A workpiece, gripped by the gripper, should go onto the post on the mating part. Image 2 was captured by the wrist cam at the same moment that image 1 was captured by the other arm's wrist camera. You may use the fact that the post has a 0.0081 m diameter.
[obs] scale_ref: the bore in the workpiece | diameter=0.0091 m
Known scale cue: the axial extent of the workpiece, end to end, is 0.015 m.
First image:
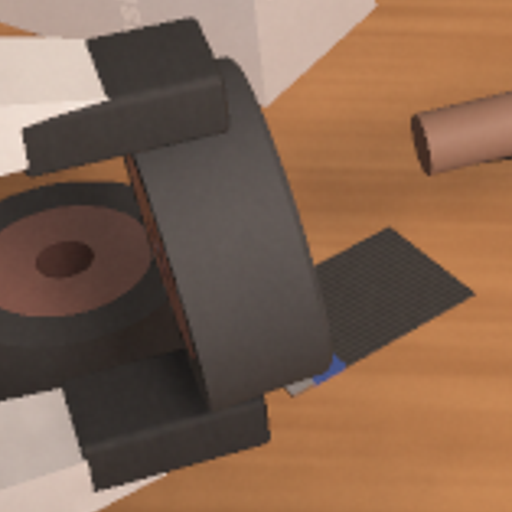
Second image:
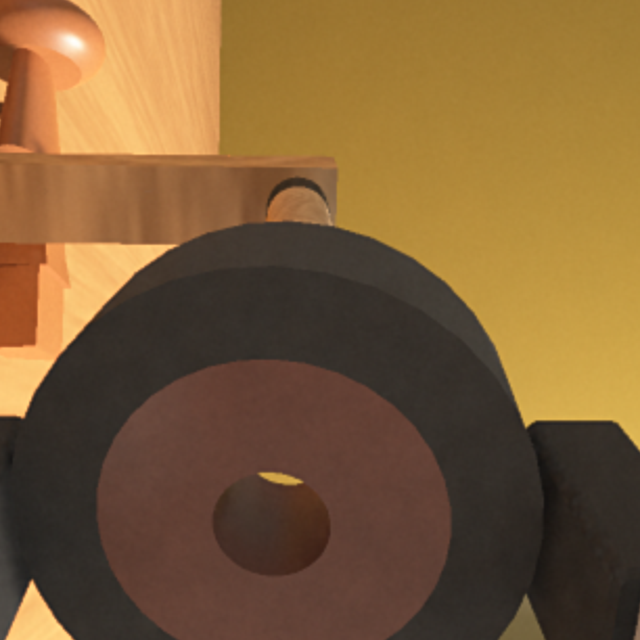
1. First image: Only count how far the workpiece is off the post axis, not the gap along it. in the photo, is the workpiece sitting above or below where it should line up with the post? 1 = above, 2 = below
2

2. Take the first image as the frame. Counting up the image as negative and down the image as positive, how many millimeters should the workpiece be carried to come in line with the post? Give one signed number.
-4.1 mm

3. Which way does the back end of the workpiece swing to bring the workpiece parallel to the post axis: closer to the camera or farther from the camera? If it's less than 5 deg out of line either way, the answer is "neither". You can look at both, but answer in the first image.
neither

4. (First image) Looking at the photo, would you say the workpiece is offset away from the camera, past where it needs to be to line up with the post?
No

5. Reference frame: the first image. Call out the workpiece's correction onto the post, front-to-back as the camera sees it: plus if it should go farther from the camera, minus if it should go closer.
+1.7 mm

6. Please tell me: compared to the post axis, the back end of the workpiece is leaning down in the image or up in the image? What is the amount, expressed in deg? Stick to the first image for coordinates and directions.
down, 4 deg
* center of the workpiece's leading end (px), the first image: [280, 212]
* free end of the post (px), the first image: [421, 144]
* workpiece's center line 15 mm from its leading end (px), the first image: [159, 251]
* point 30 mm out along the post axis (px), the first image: [184, 201]
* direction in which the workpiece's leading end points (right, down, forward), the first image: [0.91, -0.29, 0.29]
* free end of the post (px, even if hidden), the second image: [306, 331]
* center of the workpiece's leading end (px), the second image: [287, 440]
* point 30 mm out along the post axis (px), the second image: [315, 454]
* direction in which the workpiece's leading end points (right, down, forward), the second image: [0.08, -0.39, 0.92]
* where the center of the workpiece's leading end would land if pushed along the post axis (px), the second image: [286, 364]
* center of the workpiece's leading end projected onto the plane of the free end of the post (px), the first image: [431, 175]
